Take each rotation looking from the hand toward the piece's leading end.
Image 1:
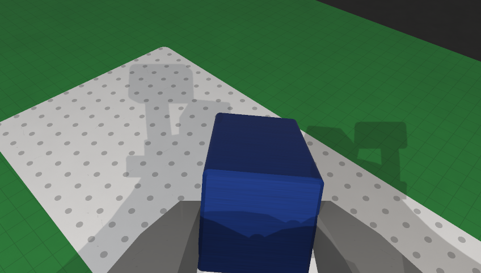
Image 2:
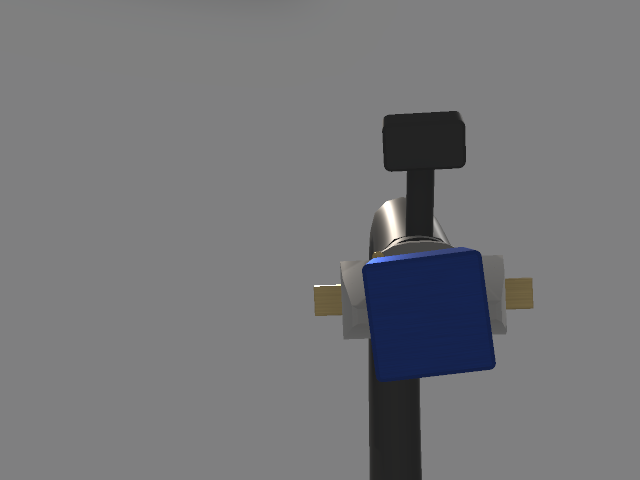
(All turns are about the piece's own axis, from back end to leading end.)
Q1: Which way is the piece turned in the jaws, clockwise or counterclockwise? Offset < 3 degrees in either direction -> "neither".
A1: clockwise
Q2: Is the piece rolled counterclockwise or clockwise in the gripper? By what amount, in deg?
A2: clockwise, 5 degrees
